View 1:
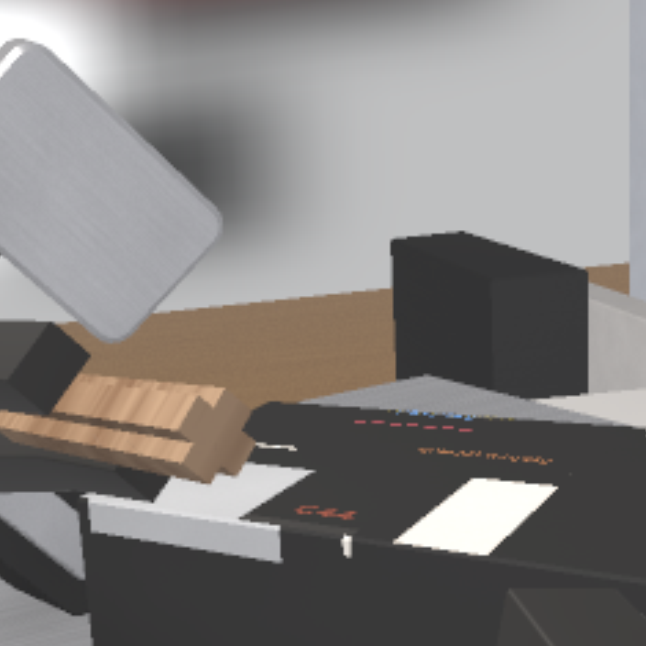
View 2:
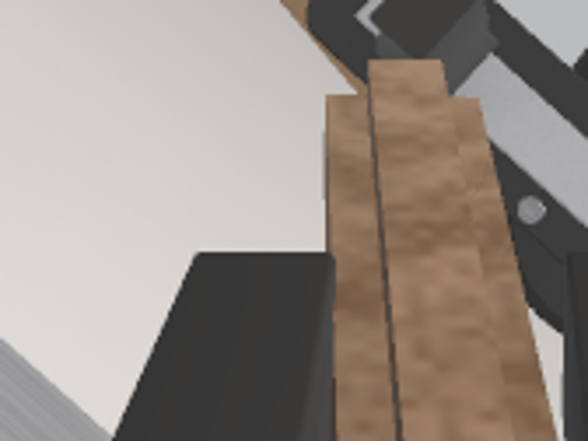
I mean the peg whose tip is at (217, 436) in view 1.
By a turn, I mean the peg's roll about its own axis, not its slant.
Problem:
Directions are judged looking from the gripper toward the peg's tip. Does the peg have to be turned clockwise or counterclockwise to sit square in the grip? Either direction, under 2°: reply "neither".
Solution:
counterclockwise
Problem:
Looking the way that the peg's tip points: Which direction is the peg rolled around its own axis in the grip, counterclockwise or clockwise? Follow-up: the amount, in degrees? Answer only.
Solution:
4° clockwise
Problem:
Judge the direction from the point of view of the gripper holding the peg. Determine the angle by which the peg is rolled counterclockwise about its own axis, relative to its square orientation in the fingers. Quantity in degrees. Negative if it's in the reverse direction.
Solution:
-4
